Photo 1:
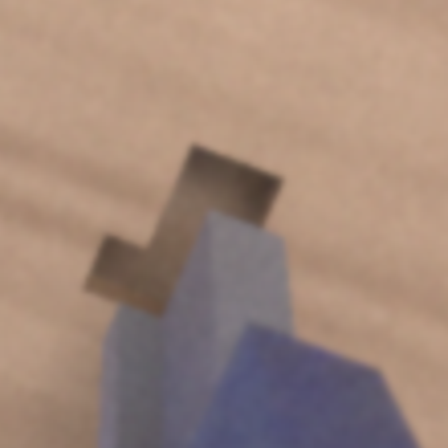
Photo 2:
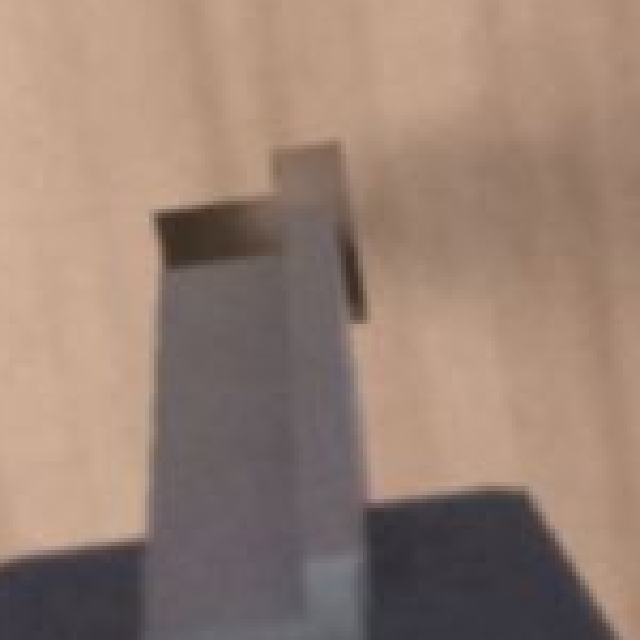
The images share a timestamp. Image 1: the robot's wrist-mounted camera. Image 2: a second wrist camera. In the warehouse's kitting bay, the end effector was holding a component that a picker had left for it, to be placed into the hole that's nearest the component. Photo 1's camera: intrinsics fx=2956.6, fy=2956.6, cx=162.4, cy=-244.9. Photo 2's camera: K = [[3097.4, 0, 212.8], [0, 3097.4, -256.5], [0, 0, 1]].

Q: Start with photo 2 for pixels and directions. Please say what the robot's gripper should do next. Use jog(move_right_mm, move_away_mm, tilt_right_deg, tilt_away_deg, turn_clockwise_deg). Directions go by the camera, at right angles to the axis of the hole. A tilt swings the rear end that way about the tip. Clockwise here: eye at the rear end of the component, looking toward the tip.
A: jog(0.2, 0.4, 0, 0, 0)
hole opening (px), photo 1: (203, 242)
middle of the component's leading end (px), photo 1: (214, 293)
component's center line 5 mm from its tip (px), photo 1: (216, 338)
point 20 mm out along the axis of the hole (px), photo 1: (210, 424)
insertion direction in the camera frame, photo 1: [0.00, -0.24, 0.97]
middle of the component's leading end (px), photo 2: (254, 292)
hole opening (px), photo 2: (257, 246)
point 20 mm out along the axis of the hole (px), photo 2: (263, 434)
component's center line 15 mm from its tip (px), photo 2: (258, 439)
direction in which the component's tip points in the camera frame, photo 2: [0.00, -0.23, 0.97]
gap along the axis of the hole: 6 mm
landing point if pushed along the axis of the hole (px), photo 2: (252, 239)
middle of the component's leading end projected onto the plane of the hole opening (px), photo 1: (211, 242)
